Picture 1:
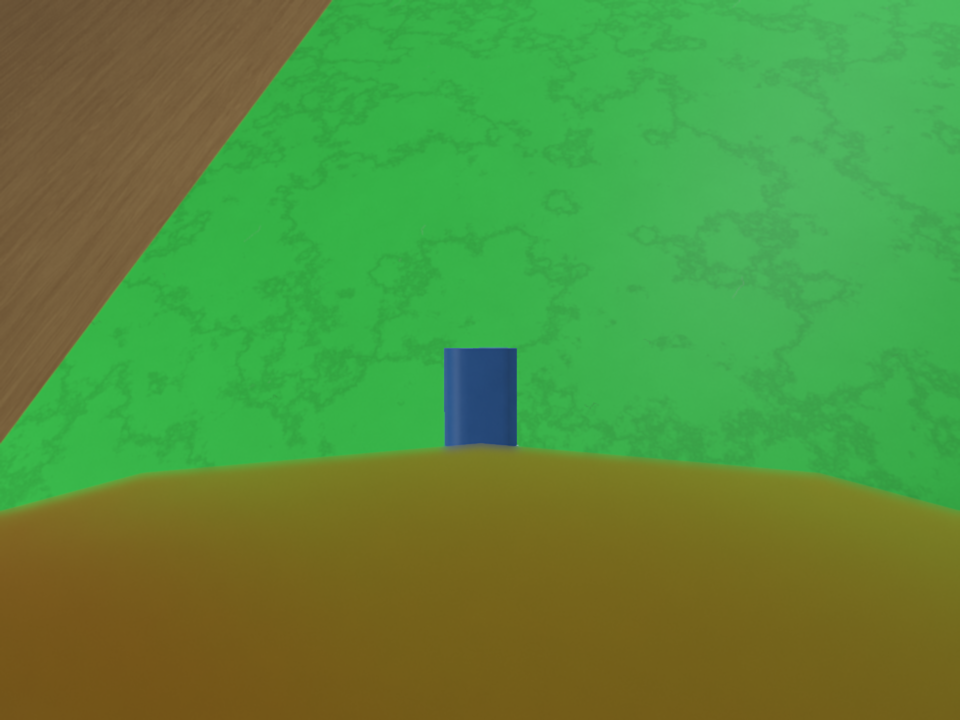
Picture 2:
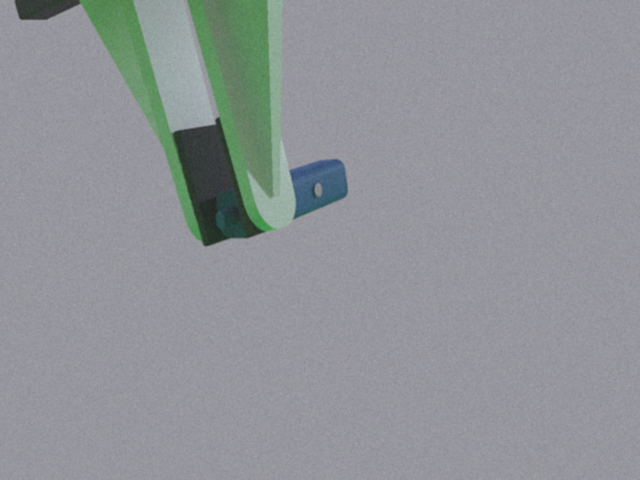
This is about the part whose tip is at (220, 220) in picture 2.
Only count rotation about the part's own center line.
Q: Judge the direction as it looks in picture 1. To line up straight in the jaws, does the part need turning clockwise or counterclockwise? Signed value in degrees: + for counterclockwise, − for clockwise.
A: -9
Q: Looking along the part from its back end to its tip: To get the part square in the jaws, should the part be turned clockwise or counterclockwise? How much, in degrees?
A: 9° clockwise
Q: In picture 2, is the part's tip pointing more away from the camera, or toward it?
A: Toward
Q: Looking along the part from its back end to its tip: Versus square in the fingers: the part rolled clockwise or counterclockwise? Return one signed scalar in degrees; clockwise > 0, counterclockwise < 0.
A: -9
